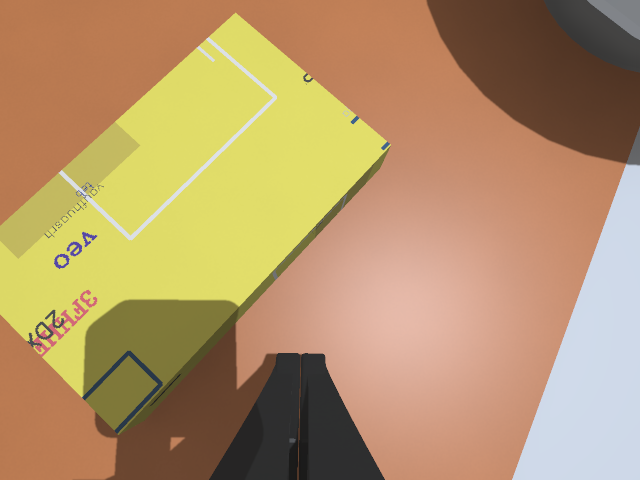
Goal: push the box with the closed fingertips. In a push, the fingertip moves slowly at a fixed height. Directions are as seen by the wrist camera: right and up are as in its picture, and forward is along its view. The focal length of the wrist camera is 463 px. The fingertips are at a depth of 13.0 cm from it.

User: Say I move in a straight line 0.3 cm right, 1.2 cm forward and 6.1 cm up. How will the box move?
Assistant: It slides, and turns counterclockwise by about 20° (seen from above).
